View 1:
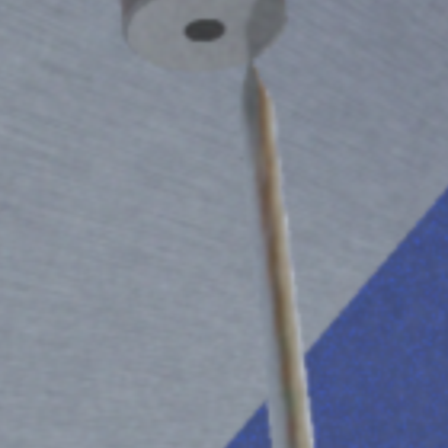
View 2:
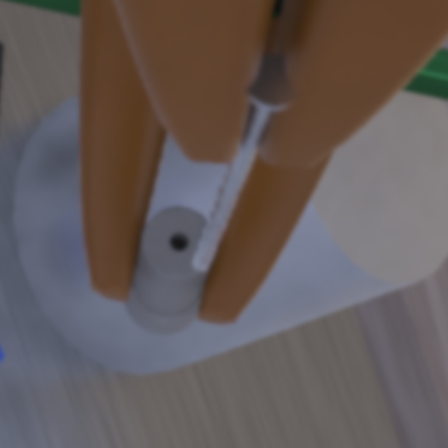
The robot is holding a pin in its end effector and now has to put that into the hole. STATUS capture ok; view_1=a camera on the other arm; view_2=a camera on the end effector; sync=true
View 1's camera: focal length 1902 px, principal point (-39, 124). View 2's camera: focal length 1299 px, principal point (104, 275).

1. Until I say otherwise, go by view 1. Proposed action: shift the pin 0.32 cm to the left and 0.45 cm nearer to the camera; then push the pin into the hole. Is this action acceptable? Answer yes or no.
Yes. It's already straight, so go ahead.
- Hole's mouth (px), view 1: (204, 30)
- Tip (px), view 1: (250, 61)
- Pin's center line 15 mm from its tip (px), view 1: (269, 235)
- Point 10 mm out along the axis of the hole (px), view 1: (213, 147)
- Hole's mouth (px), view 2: (179, 241)
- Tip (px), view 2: (198, 269)
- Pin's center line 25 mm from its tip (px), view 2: (216, 223)
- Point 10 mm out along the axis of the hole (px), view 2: (184, 224)
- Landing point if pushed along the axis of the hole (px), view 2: (197, 270)
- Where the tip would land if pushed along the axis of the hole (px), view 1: (250, 59)
